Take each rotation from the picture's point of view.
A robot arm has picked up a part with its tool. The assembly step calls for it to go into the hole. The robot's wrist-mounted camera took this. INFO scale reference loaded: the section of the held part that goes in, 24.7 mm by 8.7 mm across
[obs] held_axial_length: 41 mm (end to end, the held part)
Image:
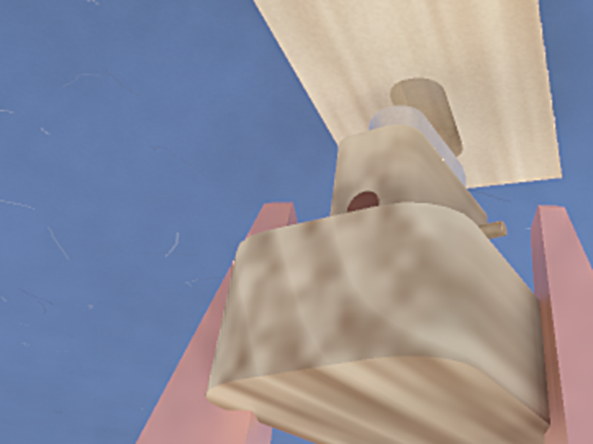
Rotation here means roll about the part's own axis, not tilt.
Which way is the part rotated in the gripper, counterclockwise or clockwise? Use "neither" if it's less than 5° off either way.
Counterclockwise
